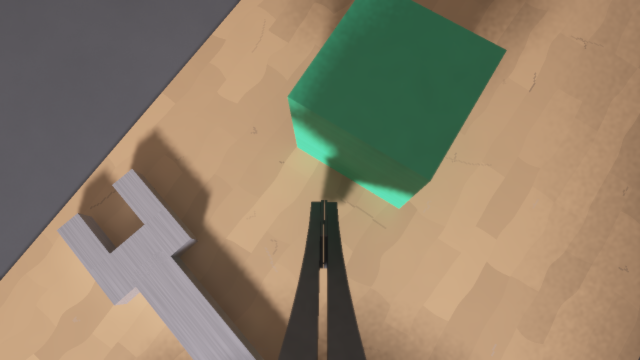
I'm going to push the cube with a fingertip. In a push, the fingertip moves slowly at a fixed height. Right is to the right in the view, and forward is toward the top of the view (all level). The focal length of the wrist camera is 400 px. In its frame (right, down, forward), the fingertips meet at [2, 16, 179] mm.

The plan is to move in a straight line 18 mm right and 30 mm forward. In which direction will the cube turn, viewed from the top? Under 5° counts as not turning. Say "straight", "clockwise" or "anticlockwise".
straight

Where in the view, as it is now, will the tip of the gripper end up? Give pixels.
[363, 152]

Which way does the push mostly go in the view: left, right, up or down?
up

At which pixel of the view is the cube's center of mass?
[386, 106]

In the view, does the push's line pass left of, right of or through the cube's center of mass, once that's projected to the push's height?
Through it
